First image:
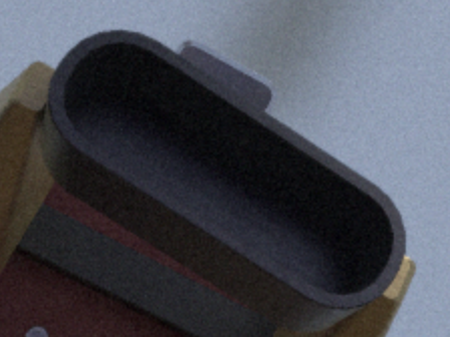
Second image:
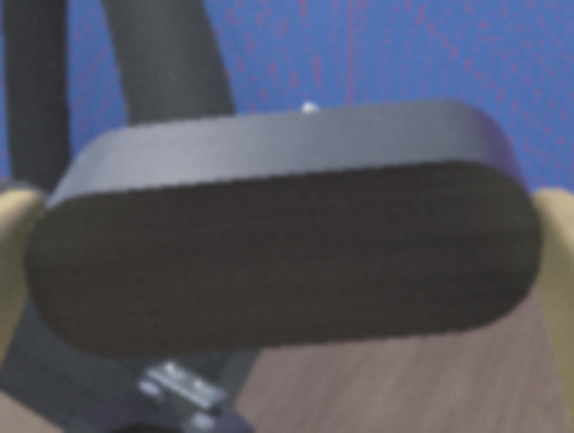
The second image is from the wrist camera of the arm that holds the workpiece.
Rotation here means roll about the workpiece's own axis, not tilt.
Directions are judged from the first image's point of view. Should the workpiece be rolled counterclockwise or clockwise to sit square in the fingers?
counterclockwise
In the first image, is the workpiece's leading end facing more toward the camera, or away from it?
toward
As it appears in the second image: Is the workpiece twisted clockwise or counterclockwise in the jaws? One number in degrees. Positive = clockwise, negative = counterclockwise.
-5
